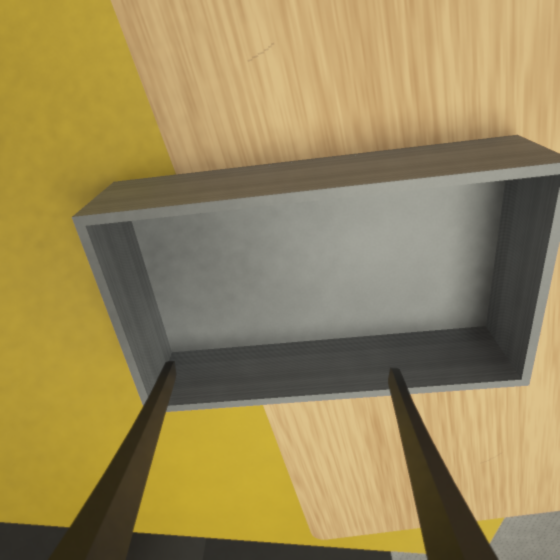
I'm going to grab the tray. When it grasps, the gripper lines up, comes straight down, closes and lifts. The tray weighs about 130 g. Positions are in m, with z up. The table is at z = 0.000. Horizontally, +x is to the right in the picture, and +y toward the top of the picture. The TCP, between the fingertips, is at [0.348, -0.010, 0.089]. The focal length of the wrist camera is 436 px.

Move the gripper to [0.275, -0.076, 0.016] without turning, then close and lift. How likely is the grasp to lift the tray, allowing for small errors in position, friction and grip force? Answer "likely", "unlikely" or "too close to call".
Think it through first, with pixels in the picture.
Open fingertips: [87, 368] and [212, 372]
Their height above the table: 0.016 m
Way in: a finger hits the tray at [203, 407].
Answer: unlikely

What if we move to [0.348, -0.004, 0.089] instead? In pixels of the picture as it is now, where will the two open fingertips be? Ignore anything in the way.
[173, 351] and [391, 357]

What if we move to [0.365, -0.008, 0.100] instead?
[221, 387] and [453, 393]

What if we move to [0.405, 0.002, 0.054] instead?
[344, 281] and [527, 286]

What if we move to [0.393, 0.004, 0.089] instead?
[318, 333] and [545, 339]
